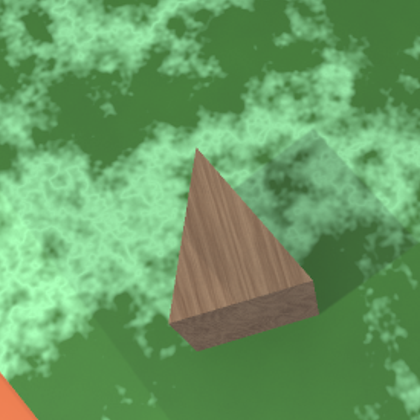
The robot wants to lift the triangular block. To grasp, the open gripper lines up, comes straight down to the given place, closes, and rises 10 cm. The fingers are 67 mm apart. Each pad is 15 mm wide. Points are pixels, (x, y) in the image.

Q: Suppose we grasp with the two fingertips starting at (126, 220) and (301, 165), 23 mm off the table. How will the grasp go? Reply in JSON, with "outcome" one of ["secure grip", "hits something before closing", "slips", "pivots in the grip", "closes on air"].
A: {"outcome": "secure grip"}
